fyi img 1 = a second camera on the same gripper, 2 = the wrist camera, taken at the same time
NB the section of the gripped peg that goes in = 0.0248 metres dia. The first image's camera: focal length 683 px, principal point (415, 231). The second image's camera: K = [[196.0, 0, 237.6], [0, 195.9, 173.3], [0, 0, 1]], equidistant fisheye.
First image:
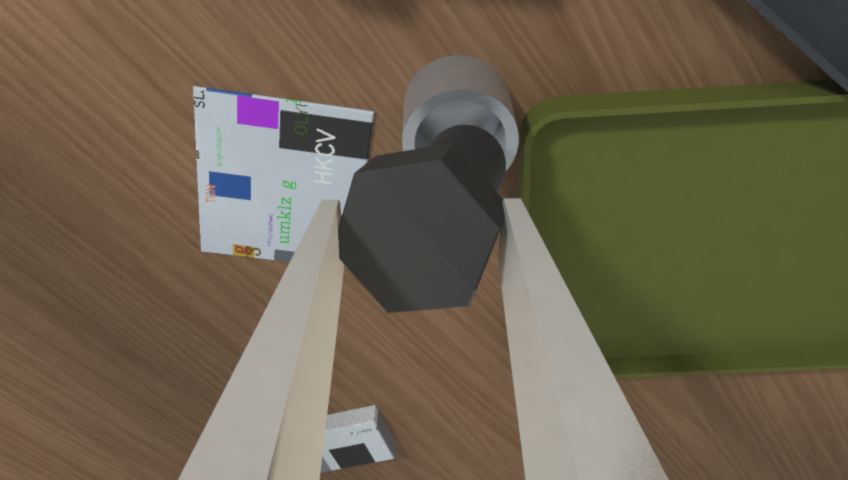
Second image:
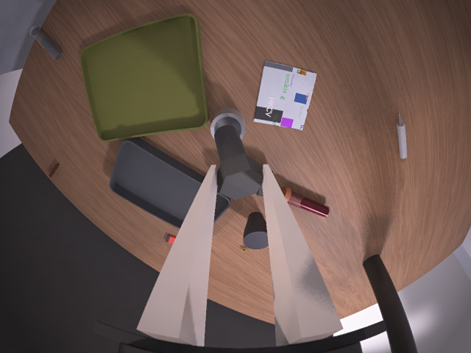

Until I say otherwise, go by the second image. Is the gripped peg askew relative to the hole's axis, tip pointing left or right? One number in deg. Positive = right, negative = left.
-16
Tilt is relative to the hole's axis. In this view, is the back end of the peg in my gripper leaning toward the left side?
No
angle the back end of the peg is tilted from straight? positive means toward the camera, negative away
-14°
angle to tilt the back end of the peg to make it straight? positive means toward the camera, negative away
+14°
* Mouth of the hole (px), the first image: (460, 143)
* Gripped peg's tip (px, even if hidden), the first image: (466, 163)
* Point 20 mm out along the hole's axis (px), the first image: (463, 176)
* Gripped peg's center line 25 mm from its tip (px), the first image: (450, 185)
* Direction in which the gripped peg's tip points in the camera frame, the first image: [0.24, -0.34, 0.91]
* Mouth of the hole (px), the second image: (227, 129)
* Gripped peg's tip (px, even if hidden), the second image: (225, 134)
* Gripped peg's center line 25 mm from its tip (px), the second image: (230, 149)
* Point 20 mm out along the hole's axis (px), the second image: (226, 136)
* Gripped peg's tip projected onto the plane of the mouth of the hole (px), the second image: (226, 130)
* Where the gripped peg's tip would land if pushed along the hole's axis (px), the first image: (464, 142)
